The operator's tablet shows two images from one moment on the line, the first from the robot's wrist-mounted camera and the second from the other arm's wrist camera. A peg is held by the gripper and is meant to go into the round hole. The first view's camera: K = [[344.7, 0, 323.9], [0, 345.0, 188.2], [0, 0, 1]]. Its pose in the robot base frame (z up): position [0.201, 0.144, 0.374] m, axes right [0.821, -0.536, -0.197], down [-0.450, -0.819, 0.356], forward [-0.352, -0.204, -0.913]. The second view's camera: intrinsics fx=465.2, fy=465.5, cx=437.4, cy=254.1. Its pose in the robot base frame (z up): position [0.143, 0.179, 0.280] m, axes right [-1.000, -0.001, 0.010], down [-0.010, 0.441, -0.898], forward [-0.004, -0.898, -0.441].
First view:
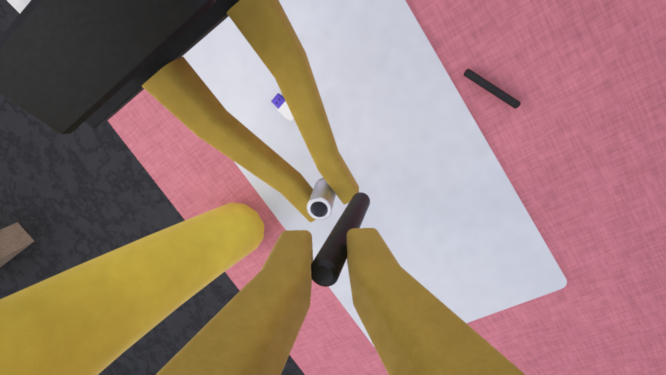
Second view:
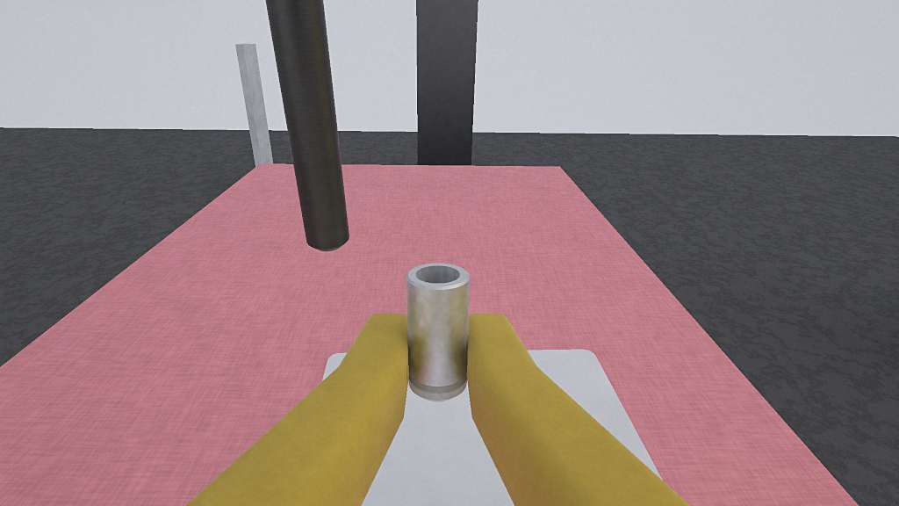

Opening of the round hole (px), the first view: [319, 209]
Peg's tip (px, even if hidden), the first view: [361, 200]
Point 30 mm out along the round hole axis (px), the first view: [306, 249]
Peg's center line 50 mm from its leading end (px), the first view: [333, 254]
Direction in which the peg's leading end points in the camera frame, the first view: [0.25, -0.26, 0.93]
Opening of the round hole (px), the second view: [437, 274]
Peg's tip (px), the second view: [328, 243]
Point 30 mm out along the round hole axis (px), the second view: [437, 92]
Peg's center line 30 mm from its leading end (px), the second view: [303, 65]
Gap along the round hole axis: 4.3 mm
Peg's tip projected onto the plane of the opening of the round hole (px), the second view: [330, 266]
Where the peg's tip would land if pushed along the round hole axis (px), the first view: [361, 195]

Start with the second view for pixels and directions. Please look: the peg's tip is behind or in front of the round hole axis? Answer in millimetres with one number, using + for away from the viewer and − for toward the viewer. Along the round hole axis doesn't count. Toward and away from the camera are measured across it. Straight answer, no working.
6.0

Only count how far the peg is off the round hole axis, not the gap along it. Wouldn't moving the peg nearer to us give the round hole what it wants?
Yes

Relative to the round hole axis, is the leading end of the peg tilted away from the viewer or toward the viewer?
Away

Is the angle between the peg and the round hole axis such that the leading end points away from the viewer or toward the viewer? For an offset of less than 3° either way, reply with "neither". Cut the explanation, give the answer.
Away

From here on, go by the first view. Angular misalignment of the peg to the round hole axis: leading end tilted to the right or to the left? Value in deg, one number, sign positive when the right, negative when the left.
8.1

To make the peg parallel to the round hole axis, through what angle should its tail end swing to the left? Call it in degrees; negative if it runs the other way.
-8.1

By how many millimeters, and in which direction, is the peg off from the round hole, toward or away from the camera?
10.8 mm toward the camera

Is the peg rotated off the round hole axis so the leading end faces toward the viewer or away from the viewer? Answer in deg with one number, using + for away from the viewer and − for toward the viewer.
8.1

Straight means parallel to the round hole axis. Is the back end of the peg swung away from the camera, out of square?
No
